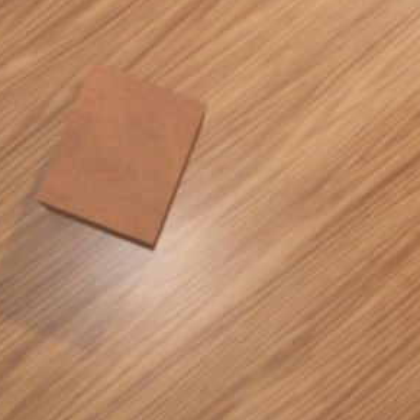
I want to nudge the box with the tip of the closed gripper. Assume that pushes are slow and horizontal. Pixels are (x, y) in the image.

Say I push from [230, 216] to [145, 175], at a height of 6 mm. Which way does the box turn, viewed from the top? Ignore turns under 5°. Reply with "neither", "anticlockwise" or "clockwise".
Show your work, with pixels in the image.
In the image, it goes mostly left.
The center of mass is at [124, 159]. Projected to the push's height, it's at [126, 166].
The push's line passes through the center of mass.
Pushing left, through the center of mass, slides it with almost no turn.
Answer: neither
